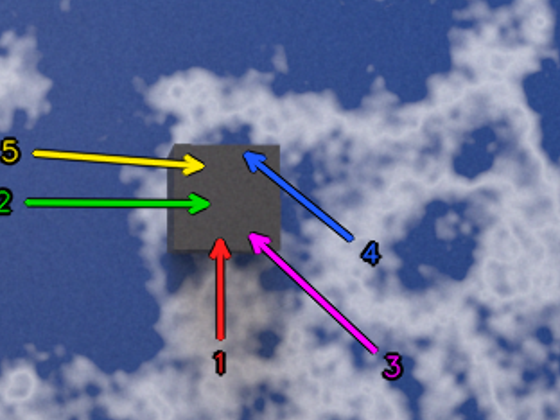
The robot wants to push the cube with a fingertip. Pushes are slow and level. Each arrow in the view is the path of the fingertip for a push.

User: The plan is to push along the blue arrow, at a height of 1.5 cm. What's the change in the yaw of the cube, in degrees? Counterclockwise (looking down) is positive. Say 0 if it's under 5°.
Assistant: 40
